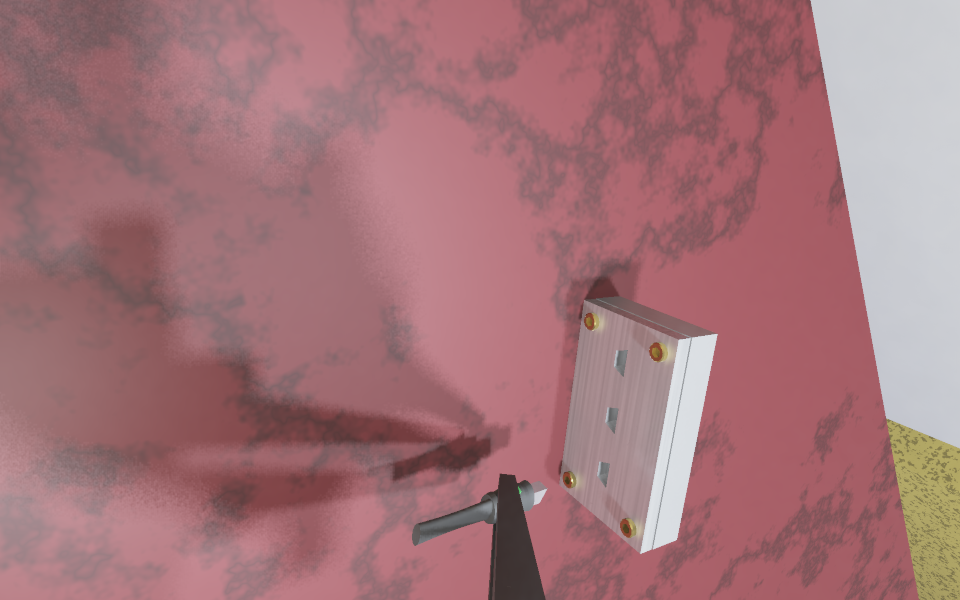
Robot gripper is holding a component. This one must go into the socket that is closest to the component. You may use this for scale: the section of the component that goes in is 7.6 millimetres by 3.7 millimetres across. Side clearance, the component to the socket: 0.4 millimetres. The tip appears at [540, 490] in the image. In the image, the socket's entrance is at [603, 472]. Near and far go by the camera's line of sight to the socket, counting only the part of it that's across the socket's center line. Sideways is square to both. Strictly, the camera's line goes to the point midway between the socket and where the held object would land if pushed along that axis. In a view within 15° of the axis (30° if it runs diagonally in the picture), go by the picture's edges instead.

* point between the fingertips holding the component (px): [503, 498]
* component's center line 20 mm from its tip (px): [481, 511]
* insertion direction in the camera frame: [0.86, -0.06, 0.51]
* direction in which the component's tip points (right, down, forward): [0.86, -0.12, 0.50]
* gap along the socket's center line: 27.1 mm
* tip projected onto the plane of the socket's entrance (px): [609, 470]
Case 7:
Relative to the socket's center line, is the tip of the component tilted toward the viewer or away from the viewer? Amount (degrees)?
toward, 2°
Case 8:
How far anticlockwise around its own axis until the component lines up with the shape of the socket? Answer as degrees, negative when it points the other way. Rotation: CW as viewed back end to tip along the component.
24
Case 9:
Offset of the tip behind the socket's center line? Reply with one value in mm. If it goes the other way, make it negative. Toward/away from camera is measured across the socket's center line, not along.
-3.5
